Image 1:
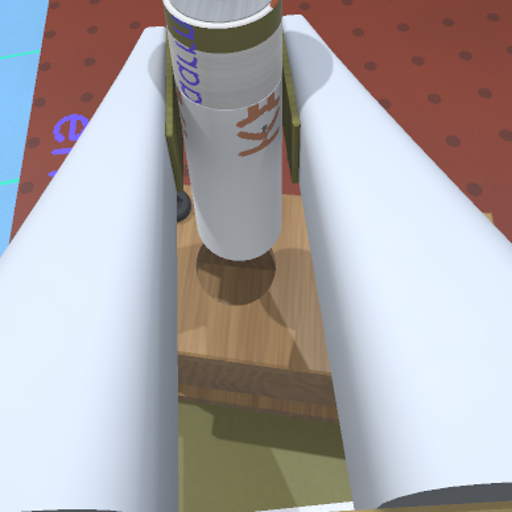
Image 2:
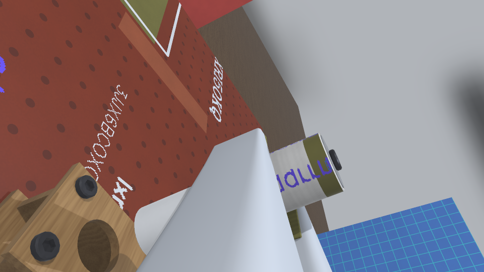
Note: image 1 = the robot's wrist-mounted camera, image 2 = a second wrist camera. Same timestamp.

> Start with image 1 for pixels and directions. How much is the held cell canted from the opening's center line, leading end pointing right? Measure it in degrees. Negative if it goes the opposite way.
-1
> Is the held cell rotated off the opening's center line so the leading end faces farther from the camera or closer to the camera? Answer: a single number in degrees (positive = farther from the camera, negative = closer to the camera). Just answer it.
-4
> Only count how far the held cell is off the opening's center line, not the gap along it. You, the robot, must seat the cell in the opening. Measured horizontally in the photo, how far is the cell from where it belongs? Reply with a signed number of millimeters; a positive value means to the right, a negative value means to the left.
+1 mm
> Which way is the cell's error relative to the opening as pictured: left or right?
Right
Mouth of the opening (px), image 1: (235, 264)
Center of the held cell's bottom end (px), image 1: (239, 221)
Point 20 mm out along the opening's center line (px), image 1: (229, 211)
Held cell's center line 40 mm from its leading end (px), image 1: (226, 48)
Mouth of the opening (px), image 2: (99, 246)
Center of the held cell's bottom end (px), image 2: (151, 233)
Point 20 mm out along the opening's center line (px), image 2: (159, 226)
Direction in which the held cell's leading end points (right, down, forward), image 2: [-0.89, 0.39, 0.24]
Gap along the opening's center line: 16 mm
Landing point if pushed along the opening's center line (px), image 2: (103, 248)
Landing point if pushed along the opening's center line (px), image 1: (243, 264)
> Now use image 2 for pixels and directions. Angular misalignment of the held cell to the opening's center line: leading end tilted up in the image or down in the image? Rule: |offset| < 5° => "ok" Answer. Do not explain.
ok
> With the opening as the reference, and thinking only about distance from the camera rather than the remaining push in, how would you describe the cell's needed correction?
Closer to the camera
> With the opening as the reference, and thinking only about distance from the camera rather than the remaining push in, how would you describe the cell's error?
Further from the camera than the target
